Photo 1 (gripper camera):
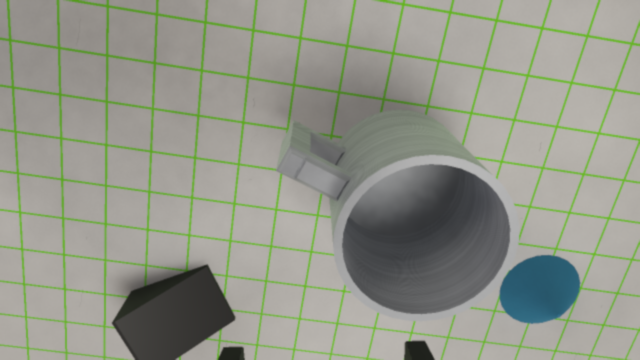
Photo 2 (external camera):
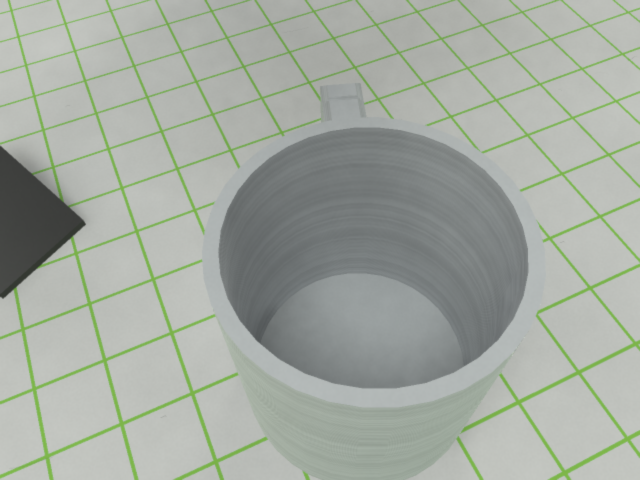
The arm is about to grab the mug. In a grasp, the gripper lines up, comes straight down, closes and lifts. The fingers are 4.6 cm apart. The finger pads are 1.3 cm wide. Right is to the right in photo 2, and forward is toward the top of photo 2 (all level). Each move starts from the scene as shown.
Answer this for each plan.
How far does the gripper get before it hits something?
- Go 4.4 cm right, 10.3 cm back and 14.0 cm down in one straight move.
About 7.3 cm
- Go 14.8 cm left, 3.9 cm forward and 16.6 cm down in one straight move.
About 14.3 cm
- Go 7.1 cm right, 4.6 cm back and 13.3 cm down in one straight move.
About 6.7 cm
